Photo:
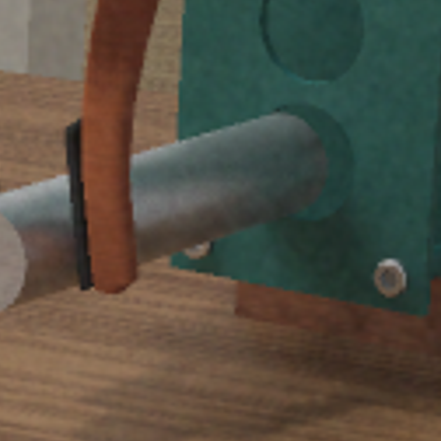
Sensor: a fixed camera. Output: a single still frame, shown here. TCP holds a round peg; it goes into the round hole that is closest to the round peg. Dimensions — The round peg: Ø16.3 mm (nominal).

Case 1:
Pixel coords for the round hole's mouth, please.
(302, 162)
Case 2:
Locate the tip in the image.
(283, 163)
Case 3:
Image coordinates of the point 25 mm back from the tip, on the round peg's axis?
(201, 189)
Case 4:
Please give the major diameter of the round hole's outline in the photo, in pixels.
119
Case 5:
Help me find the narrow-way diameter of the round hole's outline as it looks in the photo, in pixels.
101
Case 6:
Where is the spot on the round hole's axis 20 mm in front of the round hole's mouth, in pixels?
(238, 182)
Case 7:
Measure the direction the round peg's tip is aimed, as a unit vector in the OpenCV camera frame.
[0.57, -0.26, 0.78]
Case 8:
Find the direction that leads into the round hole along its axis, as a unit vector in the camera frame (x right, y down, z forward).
[0.57, -0.26, 0.78]
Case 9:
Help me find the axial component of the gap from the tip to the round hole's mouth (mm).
1
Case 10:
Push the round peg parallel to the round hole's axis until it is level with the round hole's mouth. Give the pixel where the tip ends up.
(287, 162)
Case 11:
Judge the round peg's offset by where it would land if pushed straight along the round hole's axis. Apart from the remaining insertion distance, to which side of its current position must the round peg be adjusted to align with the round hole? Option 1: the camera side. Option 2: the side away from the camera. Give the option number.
1
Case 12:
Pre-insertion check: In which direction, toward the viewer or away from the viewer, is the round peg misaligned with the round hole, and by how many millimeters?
Away from the viewer, 3 mm
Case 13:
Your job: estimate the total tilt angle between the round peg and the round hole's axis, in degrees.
0.0
